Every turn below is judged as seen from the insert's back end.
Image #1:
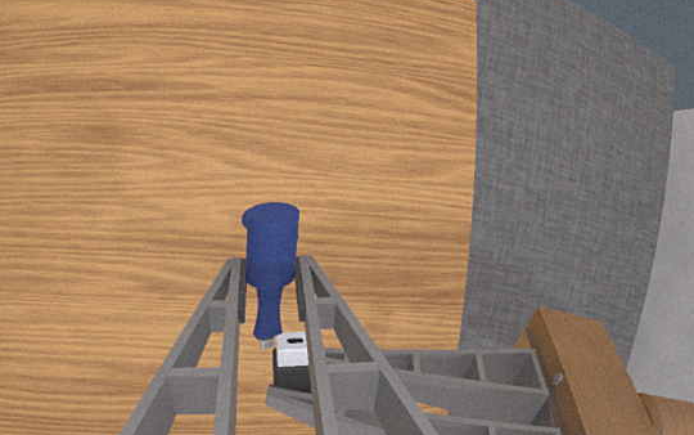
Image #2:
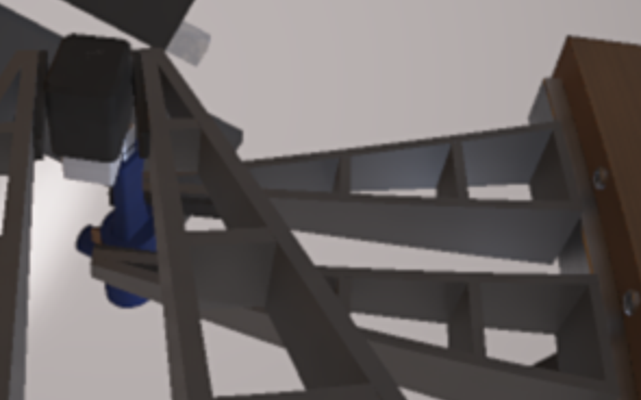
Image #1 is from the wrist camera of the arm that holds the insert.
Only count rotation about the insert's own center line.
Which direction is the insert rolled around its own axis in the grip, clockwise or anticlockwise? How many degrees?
anticlockwise, 25.1°
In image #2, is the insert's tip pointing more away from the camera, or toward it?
toward
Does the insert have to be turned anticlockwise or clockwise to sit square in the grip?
clockwise
